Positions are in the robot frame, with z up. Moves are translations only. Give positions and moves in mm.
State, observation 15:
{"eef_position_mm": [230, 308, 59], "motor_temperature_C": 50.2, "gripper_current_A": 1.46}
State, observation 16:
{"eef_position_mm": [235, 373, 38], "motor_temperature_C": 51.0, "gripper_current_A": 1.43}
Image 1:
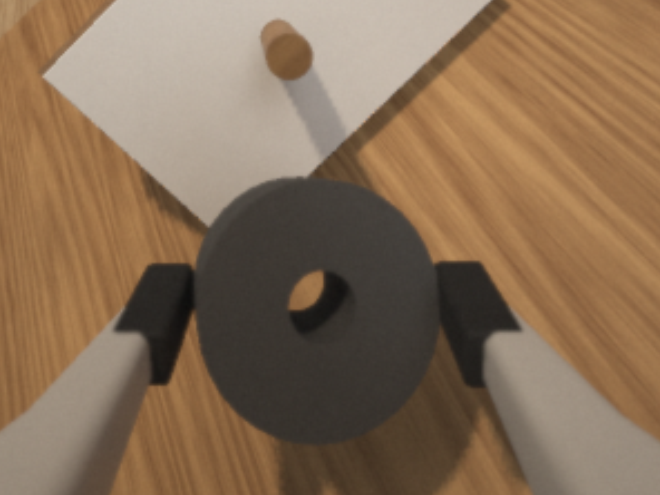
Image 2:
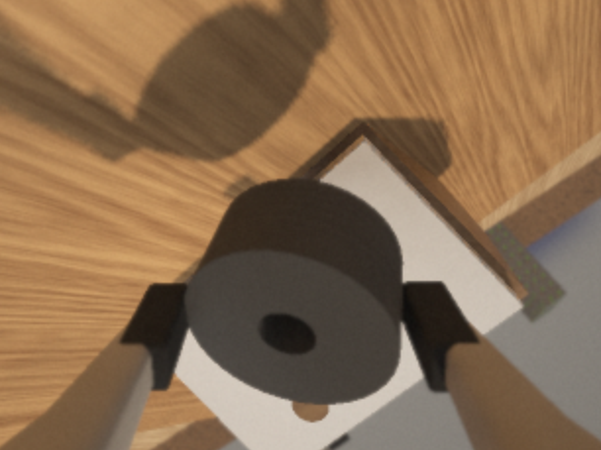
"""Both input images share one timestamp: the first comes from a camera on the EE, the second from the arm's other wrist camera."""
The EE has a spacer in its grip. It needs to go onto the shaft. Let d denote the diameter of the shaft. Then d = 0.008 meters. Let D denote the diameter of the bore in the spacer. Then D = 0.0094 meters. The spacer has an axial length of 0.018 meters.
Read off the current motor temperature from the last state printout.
51.0 C
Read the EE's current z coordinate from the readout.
38
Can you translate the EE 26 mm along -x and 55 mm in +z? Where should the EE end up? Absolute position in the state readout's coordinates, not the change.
[209, 373, 93]
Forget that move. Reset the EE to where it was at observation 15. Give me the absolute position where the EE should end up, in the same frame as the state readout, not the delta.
[230, 308, 59]
